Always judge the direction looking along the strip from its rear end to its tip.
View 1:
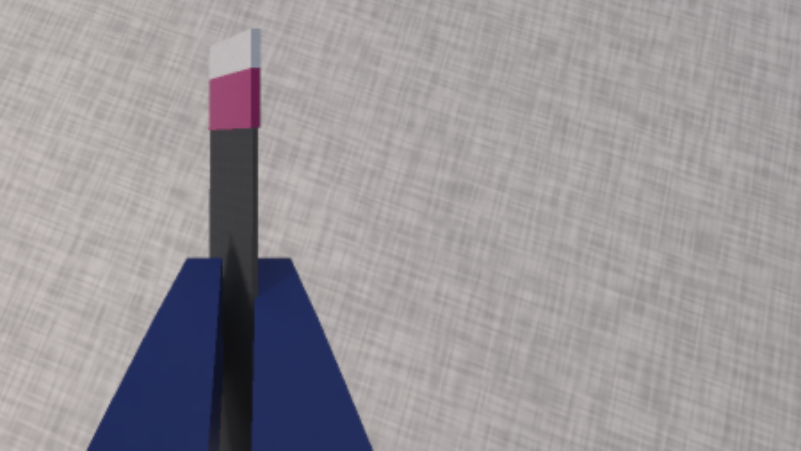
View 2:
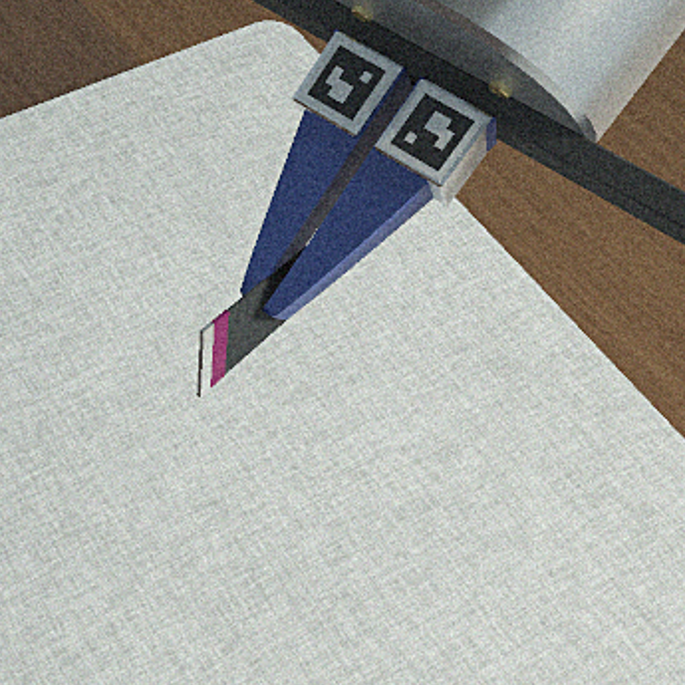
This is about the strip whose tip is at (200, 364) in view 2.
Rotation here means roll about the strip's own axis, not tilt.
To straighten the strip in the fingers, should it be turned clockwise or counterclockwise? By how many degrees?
17 degrees counterclockwise
